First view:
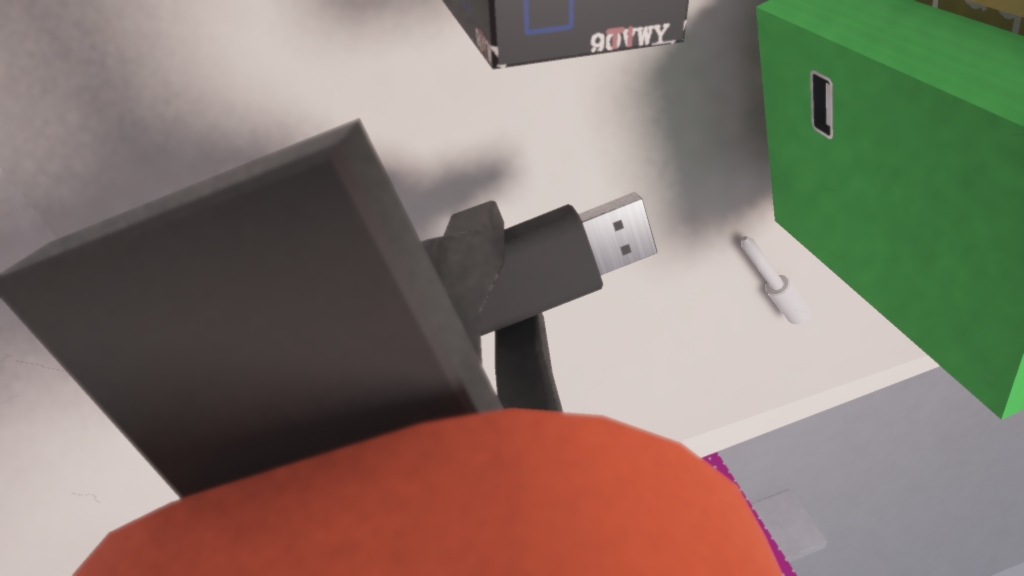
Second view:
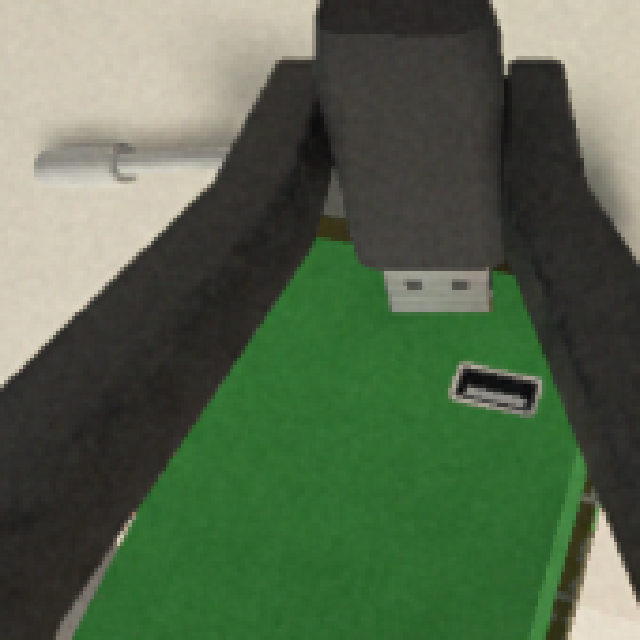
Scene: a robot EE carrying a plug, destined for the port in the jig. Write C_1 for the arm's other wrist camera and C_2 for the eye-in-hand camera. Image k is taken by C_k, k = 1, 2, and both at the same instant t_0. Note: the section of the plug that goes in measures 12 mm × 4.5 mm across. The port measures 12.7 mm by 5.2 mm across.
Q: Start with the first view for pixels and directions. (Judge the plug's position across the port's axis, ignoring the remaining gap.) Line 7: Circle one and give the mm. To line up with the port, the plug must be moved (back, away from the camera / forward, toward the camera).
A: Back, away from the camera, 7.9 mm
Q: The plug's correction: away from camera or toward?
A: Away from the camera.
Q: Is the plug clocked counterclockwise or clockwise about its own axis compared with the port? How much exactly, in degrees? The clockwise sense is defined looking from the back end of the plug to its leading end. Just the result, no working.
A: Counterclockwise, 15°
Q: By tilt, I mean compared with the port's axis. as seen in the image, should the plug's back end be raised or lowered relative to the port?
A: it should be lowered.
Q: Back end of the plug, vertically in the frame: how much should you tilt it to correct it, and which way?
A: 4°, down
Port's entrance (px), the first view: (821, 105)
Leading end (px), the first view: (646, 222)
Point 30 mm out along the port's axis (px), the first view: (687, 170)
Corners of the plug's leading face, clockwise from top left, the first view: (635, 190), (642, 197), (658, 253), (650, 244)
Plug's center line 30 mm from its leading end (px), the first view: (500, 280)
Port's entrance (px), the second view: (496, 389)
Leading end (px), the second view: (442, 297)
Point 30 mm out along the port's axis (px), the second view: (473, 288)
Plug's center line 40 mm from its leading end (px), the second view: (408, 48)
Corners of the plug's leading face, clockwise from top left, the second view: (394, 281), (493, 282), (491, 313), (390, 313)
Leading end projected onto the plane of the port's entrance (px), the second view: (482, 447)
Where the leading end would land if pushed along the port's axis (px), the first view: (855, 121)
